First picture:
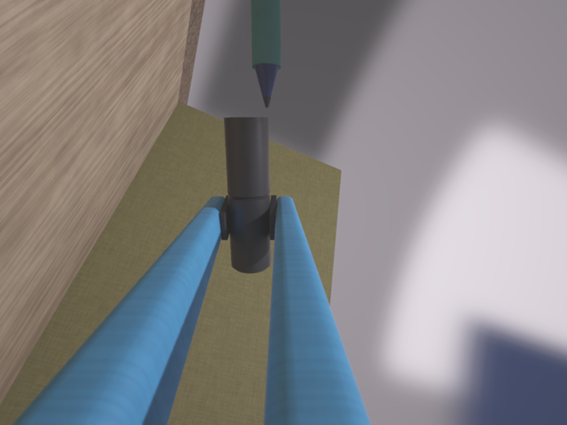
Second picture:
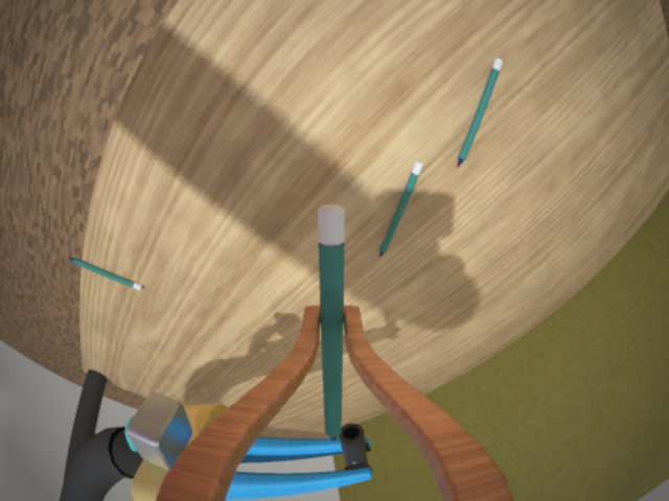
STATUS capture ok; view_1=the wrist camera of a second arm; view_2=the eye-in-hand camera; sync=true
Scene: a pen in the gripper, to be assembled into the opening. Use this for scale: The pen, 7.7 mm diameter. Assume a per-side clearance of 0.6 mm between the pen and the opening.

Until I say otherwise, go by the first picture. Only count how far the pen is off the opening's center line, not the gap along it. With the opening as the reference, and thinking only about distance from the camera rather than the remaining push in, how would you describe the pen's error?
Closer to the camera than the target

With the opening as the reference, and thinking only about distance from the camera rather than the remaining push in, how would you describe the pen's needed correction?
Further from the camera

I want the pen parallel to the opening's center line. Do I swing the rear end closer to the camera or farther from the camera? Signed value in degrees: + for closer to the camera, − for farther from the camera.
+7

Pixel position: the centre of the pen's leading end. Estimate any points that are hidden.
(267, 107)

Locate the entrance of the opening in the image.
(246, 117)

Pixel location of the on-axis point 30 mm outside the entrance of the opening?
(242, 4)

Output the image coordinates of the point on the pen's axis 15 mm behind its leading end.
(266, 49)

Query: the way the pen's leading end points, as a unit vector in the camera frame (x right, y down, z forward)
[0.01, 0.99, 0.12]

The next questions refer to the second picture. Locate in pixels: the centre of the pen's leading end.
(333, 441)

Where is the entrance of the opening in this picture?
(351, 432)

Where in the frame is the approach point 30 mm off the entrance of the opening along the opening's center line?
(344, 397)

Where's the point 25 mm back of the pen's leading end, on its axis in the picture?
(332, 413)

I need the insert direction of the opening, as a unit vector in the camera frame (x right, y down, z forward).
[0.13, 0.94, 0.31]

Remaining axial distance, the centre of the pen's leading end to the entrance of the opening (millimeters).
2.4 mm

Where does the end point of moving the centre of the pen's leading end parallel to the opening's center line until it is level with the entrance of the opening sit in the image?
(333, 443)

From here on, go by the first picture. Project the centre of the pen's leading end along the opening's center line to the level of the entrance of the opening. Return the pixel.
(267, 116)

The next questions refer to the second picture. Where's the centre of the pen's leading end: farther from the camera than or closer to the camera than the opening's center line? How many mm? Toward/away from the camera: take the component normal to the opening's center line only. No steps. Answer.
4.9 mm closer

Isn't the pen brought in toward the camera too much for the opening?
Yes
